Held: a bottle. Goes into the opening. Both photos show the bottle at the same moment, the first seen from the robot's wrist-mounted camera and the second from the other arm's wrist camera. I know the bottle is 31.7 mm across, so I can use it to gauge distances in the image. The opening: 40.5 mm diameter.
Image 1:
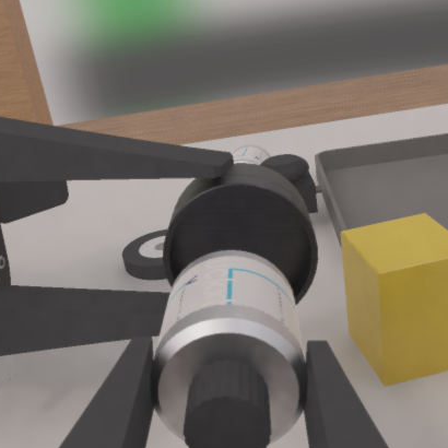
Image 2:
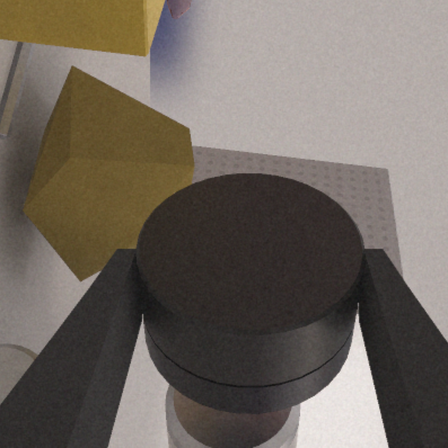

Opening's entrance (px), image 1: (240, 258)
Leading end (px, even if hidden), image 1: (231, 305)
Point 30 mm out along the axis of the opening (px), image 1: (240, 306)
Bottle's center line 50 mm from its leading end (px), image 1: (227, 429)
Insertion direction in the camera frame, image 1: [0.02, -0.36, 0.93]
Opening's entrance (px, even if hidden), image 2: (249, 322)
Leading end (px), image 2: (233, 394)
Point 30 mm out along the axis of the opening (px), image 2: (246, 403)
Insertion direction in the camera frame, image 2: [0.03, -0.81, -0.58]
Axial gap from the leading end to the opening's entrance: 23 mm
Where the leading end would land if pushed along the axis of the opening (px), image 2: (233, 330)
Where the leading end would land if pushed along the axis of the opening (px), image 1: (232, 269)
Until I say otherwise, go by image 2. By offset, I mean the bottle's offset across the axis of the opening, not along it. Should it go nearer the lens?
No
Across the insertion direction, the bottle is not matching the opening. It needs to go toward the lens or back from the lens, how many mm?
Back from the lens, 2 mm.
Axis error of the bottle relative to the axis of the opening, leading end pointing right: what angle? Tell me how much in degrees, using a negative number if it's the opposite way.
0
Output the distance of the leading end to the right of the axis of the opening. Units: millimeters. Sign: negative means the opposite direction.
-3
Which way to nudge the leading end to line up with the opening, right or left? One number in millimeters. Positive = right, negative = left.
3
